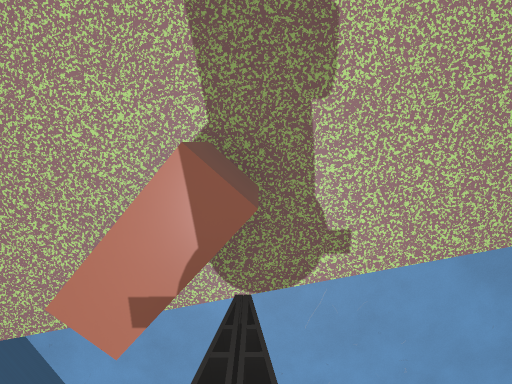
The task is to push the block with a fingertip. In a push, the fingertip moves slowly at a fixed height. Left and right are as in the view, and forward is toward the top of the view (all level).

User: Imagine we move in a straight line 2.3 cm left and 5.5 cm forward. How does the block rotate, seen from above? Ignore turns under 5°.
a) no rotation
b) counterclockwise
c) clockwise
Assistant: b

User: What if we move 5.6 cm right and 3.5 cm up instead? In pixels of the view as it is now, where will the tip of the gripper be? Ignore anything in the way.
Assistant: (394, 375)

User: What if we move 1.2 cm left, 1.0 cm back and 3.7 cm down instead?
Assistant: (229, 283)

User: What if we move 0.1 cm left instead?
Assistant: (242, 308)

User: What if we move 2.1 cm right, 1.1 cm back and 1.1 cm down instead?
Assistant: (284, 313)

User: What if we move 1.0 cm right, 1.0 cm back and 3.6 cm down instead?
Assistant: (263, 285)

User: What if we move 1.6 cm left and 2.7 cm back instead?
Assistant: (213, 354)

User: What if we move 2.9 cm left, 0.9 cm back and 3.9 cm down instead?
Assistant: (204, 281)
